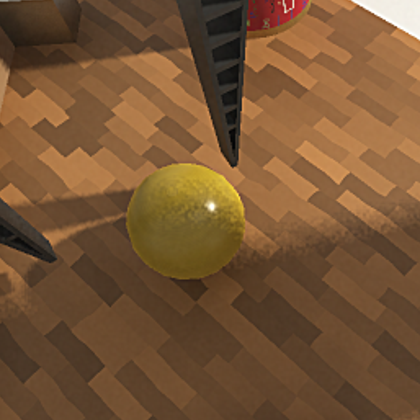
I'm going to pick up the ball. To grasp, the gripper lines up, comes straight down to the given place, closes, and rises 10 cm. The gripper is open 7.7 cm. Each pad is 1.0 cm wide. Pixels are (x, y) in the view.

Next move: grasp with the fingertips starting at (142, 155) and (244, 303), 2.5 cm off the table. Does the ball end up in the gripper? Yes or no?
Yes
